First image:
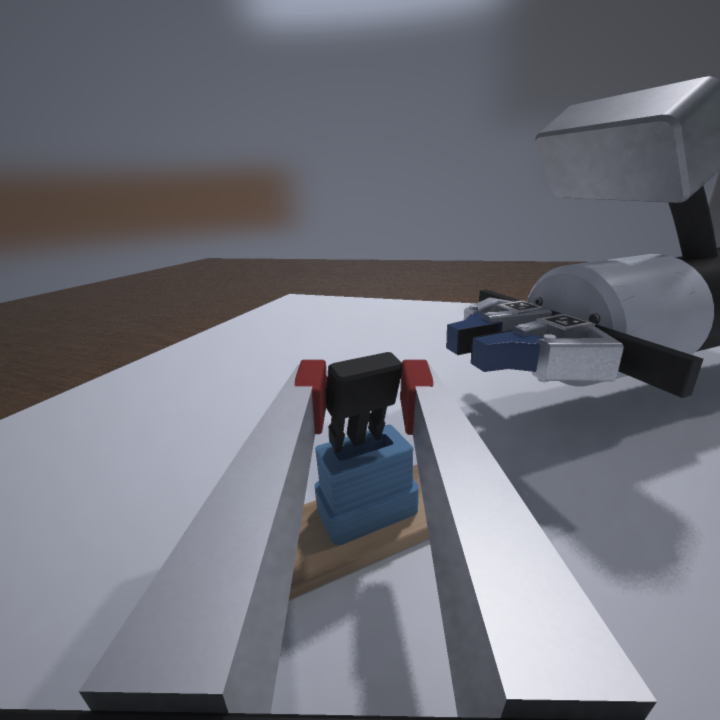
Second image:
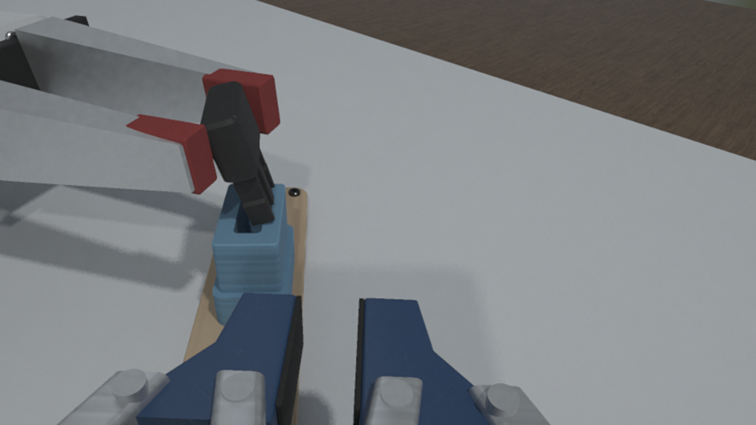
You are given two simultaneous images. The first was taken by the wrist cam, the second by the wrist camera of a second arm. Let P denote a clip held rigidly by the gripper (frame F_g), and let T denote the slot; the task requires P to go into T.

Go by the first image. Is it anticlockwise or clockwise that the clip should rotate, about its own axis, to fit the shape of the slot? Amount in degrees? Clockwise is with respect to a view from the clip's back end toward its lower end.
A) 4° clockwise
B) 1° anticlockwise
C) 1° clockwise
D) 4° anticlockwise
A
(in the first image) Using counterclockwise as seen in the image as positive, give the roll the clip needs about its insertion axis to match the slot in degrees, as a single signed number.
-4
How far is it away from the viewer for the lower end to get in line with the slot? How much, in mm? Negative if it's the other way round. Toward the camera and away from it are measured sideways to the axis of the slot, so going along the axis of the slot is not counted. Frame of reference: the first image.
-2.7
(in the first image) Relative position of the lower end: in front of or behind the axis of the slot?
behind
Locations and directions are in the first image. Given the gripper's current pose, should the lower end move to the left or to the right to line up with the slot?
right
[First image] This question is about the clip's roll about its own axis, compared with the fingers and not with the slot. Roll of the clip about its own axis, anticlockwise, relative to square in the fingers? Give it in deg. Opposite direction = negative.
+28
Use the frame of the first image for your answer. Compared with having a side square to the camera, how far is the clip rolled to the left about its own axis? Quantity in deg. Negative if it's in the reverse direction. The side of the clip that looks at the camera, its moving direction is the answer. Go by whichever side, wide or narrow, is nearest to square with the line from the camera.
-34
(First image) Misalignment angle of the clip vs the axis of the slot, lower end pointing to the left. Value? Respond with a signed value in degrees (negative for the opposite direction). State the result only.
+9
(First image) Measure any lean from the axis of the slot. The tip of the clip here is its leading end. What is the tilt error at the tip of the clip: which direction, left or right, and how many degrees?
Left, 9°
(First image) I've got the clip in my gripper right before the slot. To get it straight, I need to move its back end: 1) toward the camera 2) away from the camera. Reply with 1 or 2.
2
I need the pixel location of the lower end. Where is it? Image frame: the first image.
x=355, y=439
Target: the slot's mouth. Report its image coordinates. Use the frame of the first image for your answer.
x=363, y=446
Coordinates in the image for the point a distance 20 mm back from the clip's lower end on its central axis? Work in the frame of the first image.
x=361, y=399
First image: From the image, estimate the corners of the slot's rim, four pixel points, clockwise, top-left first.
x=331, y=449, x=385, y=433, x=395, y=443, x=339, y=461
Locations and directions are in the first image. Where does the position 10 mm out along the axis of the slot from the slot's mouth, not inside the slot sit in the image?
x=362, y=423
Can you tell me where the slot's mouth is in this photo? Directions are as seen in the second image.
x=251, y=211
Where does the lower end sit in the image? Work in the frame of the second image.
x=263, y=204
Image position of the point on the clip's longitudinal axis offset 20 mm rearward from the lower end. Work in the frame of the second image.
x=240, y=149
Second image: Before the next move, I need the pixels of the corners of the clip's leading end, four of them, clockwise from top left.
x=254, y=188, x=274, y=183, x=274, y=220, x=252, y=226
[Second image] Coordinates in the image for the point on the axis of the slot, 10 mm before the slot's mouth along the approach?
x=248, y=183
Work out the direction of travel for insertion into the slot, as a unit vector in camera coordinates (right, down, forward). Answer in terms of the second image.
[-0.05, 0.82, 0.58]
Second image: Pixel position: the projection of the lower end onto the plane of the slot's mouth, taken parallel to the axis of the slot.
x=264, y=207
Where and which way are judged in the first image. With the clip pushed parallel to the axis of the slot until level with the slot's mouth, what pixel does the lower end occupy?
x=355, y=442
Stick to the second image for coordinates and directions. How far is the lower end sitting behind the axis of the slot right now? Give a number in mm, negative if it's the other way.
+1.2
